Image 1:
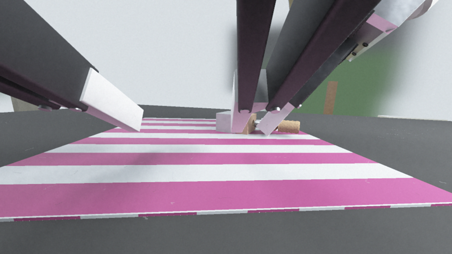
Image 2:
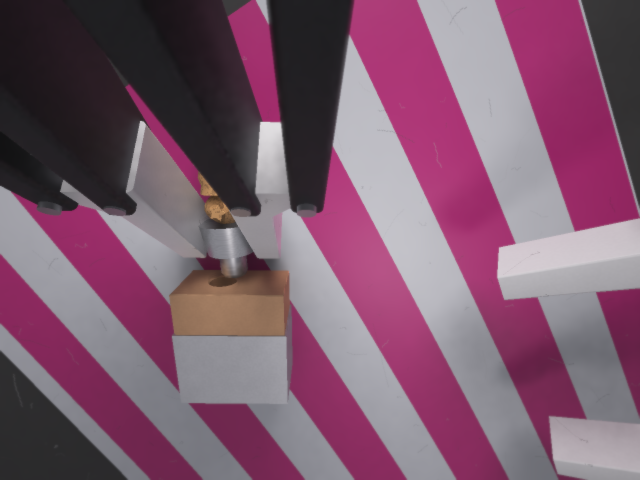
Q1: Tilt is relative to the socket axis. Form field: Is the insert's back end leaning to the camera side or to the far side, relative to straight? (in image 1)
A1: The back end leans 3.1° to the far side.

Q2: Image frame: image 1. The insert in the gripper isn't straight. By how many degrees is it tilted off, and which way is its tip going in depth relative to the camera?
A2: 3.1°, tip toward the camera

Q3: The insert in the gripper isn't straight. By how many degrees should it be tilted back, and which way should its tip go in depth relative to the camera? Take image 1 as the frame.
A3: 3.1°, tip away from the camera

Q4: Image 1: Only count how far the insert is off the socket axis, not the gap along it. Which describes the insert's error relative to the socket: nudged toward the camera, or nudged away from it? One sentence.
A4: It's nudged toward the camera.
